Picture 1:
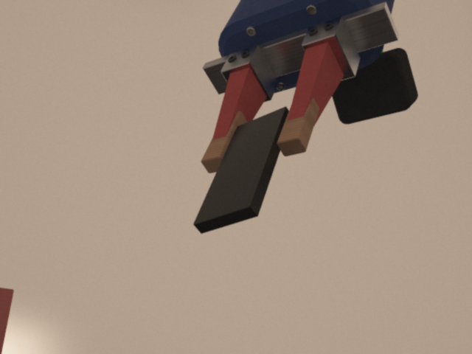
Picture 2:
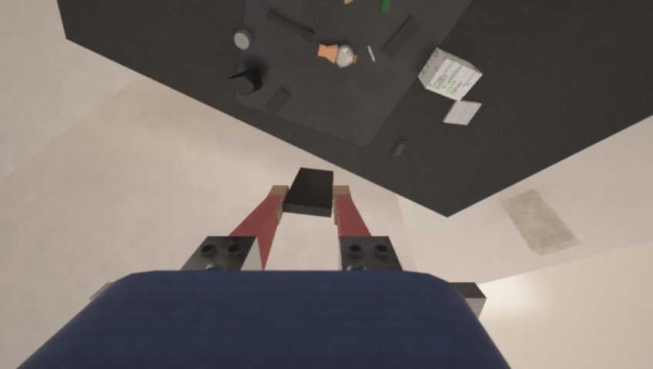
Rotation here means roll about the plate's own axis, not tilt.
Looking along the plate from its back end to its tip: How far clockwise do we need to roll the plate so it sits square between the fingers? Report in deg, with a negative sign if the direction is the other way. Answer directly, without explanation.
-6
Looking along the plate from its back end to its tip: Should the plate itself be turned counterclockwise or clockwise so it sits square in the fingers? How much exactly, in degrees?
counterclockwise, 6°
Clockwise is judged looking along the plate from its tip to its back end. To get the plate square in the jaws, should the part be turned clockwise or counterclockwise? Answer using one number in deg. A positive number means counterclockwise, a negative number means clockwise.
-6
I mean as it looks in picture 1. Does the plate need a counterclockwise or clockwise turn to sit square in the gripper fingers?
clockwise
